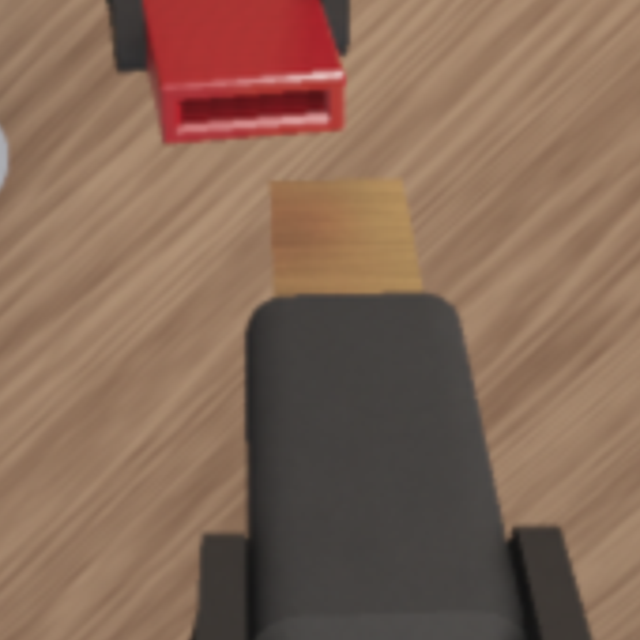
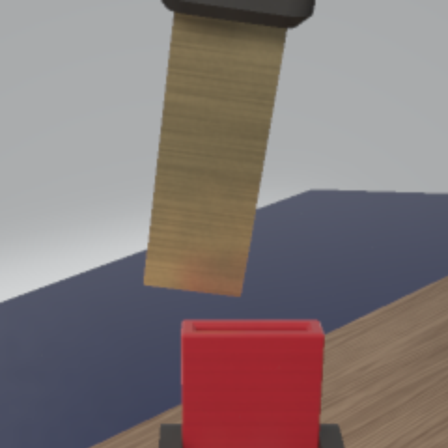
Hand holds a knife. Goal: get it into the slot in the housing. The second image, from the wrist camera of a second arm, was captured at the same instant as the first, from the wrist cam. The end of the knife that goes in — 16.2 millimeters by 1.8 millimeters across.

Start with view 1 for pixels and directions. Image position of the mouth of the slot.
[253, 110]
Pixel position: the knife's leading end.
[335, 183]
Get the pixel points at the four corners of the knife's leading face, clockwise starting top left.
[269, 181], [402, 178], [401, 185], [269, 188]
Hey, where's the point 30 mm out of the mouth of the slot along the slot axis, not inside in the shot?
[292, 250]
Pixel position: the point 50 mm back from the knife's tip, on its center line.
[356, 371]
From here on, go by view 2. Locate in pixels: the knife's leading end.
[192, 289]
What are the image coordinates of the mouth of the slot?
[252, 326]
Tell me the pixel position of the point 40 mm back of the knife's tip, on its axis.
[228, 35]
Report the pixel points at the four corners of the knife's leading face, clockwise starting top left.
[143, 282], [240, 294], [240, 297], [143, 284]
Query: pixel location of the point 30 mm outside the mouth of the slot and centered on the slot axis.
[256, 129]
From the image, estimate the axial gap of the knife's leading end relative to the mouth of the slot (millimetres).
4 mm
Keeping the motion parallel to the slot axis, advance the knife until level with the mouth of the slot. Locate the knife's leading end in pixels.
[192, 310]
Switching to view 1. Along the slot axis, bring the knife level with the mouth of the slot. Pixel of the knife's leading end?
[331, 167]
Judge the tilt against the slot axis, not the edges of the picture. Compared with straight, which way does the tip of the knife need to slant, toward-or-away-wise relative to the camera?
Toward the camera
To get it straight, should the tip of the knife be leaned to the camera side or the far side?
Lean it 12° to the camera side.
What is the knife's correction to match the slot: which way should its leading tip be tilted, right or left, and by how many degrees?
Left, 5 degrees
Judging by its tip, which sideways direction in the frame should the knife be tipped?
Left
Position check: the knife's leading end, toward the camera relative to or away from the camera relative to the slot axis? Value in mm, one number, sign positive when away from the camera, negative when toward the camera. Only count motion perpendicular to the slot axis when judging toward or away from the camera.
+11
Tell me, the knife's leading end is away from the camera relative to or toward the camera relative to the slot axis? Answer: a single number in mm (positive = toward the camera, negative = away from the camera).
-11
